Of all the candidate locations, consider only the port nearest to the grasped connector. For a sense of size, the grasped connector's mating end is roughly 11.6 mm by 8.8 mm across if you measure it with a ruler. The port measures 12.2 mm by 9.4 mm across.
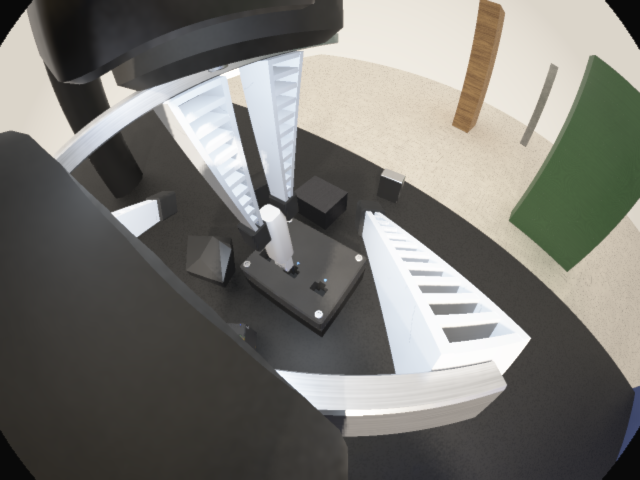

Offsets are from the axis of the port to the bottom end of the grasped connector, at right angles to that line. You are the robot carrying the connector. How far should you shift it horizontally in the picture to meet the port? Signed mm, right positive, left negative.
+3.4 mm

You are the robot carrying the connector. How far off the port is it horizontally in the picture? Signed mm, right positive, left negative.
-3.4 mm

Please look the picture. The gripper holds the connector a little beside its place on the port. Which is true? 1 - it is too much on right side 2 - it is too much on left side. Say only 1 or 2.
2

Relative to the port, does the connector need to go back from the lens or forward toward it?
Back from the lens, 2.0 mm.

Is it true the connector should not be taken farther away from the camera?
No
